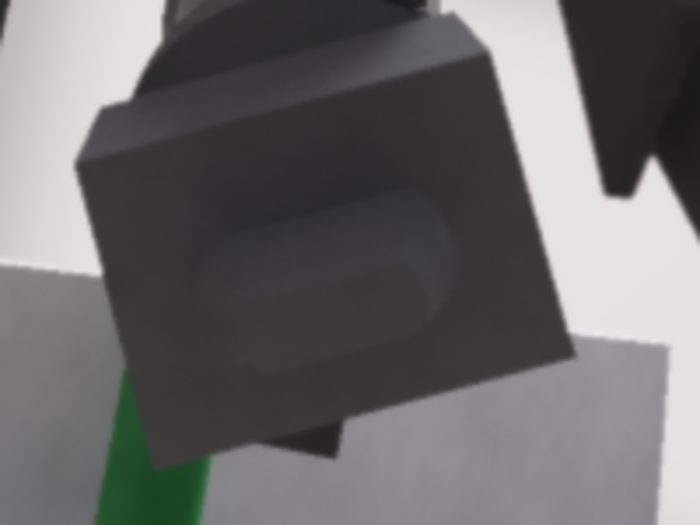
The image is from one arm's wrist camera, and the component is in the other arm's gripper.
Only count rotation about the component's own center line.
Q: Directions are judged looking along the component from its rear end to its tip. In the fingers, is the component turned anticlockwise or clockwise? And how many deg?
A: 26° clockwise
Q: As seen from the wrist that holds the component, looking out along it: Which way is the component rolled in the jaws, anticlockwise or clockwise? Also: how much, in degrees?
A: 26° clockwise
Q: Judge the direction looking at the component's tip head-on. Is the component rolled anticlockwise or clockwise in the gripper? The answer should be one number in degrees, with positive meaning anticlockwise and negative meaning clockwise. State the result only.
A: +26
